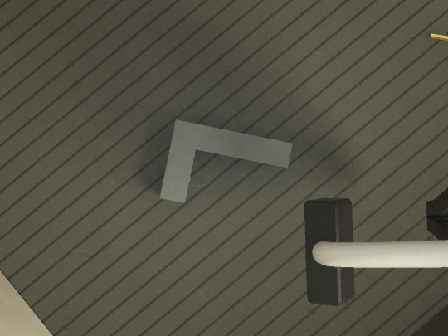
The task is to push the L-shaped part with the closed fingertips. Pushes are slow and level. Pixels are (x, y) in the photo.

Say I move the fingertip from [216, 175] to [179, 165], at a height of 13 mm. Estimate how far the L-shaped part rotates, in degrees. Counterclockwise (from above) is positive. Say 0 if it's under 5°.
-7

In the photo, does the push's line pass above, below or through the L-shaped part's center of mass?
Below it

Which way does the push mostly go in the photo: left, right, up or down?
left
